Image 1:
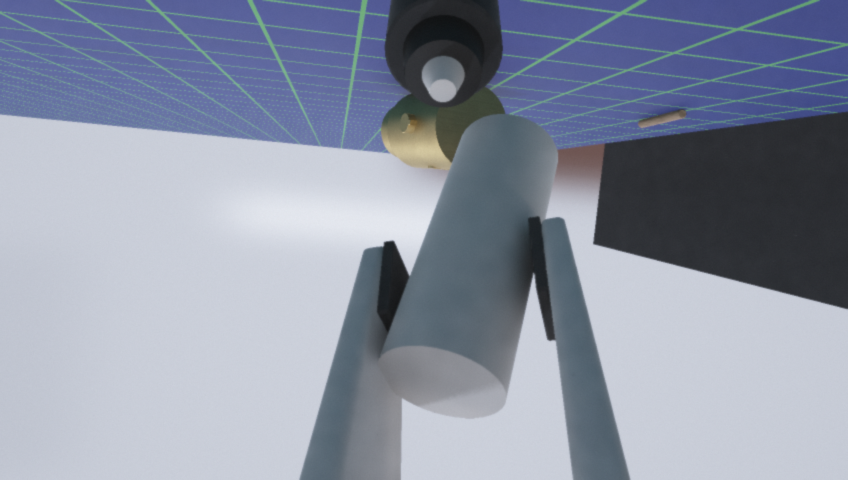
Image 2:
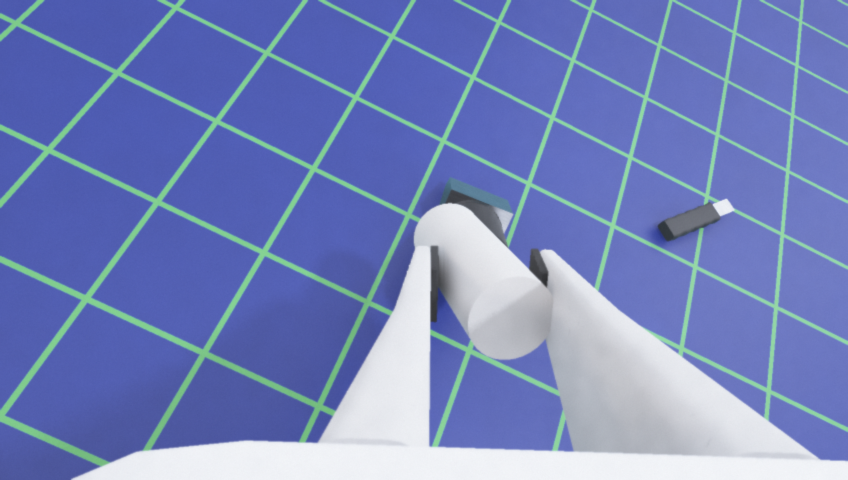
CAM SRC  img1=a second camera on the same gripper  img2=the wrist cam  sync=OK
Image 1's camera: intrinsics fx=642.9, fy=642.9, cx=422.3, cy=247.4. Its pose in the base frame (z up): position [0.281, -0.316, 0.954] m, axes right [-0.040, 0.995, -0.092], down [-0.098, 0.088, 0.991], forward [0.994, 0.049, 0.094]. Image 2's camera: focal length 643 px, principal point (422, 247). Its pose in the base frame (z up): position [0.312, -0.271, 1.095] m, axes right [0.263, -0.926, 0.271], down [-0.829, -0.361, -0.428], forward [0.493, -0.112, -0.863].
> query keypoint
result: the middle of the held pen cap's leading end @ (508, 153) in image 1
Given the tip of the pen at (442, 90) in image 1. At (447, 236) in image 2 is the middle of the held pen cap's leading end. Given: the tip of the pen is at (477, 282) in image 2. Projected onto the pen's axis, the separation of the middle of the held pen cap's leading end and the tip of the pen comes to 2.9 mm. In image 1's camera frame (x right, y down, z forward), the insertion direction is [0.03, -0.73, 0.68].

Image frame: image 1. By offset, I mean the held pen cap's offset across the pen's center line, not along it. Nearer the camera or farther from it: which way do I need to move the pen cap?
Nearer the camera.
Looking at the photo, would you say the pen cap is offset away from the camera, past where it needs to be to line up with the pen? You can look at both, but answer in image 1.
Yes
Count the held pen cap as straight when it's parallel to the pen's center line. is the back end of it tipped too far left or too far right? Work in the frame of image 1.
left
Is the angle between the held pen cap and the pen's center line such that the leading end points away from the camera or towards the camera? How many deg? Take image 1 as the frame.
1 degree towards
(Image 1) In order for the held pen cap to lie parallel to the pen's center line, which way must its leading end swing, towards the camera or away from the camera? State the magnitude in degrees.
1 degree away
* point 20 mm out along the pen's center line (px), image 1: (441, 162)
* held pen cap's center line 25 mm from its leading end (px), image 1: (479, 251)
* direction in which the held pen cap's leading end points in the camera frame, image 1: [0.27, -0.74, 0.62]
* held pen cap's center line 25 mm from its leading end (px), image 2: (474, 271)
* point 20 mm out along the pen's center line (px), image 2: (482, 312)
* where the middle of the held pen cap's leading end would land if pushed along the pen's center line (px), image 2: (446, 232)
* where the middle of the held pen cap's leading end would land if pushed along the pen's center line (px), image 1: (507, 144)
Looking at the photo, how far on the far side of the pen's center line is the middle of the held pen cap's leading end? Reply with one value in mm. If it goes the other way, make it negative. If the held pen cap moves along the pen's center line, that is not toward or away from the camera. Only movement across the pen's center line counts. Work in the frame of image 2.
-15.8
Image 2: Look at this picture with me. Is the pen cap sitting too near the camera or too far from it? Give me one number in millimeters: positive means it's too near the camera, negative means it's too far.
+15.8 mm
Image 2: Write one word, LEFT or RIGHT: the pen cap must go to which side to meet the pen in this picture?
RIGHT
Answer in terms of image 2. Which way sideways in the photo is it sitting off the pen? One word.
left
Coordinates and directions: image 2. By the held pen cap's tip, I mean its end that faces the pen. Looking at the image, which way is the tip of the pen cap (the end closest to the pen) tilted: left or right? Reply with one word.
left
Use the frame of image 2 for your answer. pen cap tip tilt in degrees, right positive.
-14
